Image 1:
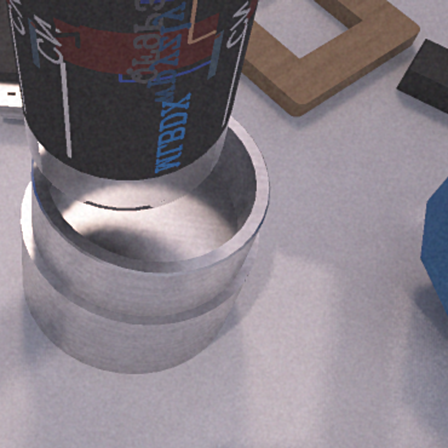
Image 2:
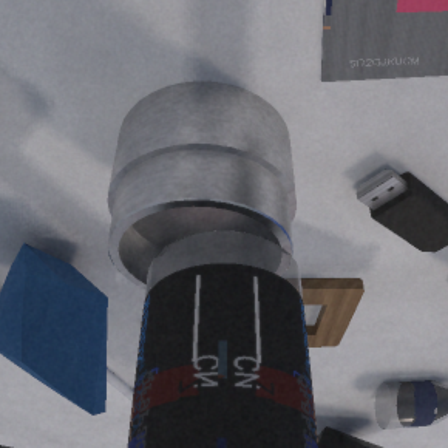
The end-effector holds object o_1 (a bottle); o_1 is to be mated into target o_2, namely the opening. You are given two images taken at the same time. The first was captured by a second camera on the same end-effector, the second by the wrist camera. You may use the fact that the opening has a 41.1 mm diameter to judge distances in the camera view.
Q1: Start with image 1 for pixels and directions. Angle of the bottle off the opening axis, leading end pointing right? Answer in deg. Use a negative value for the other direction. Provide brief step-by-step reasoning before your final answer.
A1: Leading end at [125, 132]
20 mm back along its center line: [128, 51]
If it were straight, that would be at [139, 44]
The difference has a component of 9.4 px left
At about 6.25 px/mm, that's 9.4 / 6.25 = 1.5 mm
Its back end leans asin(1.5 / 20) = 4° that way, so its leading end points right
So: 4
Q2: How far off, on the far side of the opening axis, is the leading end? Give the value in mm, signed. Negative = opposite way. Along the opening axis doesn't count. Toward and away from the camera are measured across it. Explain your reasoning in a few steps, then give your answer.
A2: Image 1: leading end at [125, 132], opening at [152, 172]
Image 2: leading end at [224, 276], opening at [200, 257]
Let g be the gap along the axis, d the offset away from image 1's camera, and s the offset to the right in image 1
s ≈ -6.4 mm
In image 1 it looks 5.8 mm out along the axis: 0.65 g + 0.76 d + 0.03 s = 5.8
In image 2 it looks 5.9 mm across the axis (right is positive): 0.65 d - 0.76 s = 5.9
Solving: g = 7.4 mm, d = 1.6 mm
So: 1.6
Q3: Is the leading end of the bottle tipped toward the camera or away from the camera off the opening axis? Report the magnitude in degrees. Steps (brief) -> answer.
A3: Leading end at [125, 132]
20 mm back along its center line: [128, 51]
If it were straight, that would be at [139, 44]
The difference has a component of 8.8 px toward the camera
At about 4.46 px/mm, that's 8.8 / 4.46 = 2.0 mm
Its back end leans asin(2.0 / 20) = 6° that way, so its leading end points away from the camera
So: 6 deg away
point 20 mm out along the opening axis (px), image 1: [170, 93]
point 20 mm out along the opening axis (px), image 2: [197, 327]
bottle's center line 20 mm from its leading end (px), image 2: [223, 346]
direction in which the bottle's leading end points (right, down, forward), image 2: [0.00, -0.53, 0.85]
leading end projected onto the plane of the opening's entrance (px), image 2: [224, 251]
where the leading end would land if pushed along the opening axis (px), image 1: [120, 159]
